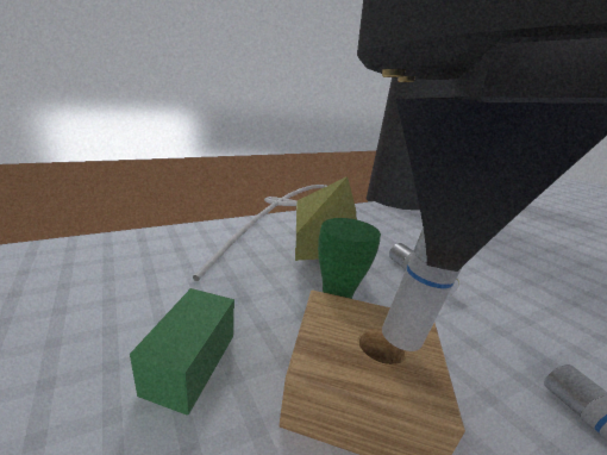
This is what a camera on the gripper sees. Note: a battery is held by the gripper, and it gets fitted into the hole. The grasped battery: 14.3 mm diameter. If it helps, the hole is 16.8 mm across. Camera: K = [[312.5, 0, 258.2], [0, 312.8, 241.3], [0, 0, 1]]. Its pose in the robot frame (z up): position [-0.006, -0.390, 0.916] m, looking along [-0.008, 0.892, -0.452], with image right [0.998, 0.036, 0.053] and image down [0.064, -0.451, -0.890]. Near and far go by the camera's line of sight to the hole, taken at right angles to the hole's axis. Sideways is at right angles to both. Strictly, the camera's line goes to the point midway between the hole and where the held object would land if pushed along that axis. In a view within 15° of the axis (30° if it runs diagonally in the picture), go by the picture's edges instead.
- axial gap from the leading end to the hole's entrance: 7.2 mm
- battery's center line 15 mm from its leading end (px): [415, 305]
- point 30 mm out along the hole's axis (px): [402, 280]
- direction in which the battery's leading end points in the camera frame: [-0.11, 0.87, 0.48]

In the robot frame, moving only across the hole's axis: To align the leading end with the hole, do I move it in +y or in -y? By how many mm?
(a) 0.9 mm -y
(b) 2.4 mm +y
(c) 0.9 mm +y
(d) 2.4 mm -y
b
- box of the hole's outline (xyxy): [359, 330, 405, 362]

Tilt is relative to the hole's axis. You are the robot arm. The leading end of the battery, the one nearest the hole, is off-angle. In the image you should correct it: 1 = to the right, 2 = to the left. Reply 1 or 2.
1

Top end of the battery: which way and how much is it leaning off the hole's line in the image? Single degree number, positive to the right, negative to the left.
4°

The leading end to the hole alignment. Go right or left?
left

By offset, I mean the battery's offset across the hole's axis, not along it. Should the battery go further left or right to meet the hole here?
left

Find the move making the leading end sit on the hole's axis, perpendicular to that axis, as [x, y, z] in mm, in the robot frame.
[-4.7, 2.4, 0.0]

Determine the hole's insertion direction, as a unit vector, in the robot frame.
[0.00, 0.00, -1.00]
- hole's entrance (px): [382, 345]
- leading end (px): [401, 336]
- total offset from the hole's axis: 5.3 mm
